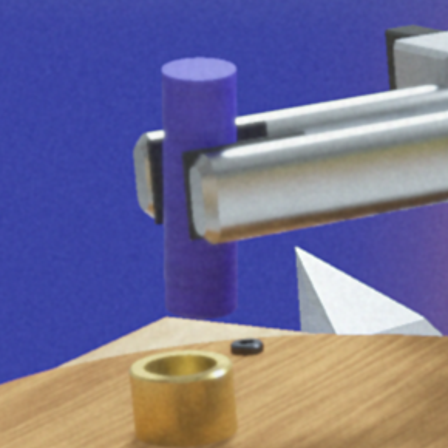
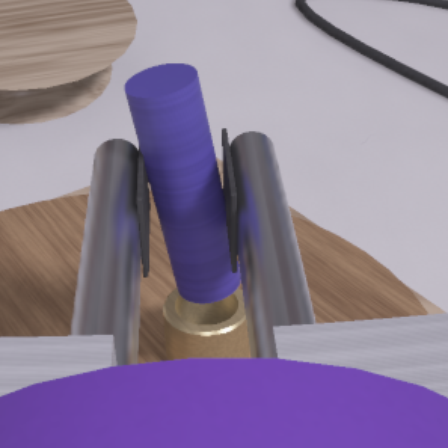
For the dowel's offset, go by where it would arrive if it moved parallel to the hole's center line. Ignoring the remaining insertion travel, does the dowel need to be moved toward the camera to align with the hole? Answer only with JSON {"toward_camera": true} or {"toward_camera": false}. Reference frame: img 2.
{"toward_camera": false}
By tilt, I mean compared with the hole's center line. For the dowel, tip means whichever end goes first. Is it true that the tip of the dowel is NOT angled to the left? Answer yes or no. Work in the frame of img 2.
yes
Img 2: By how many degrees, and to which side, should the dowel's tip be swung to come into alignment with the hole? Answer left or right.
8.9 degrees, left
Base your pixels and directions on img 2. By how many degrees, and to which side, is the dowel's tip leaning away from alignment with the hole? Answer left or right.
8.9 degrees, right
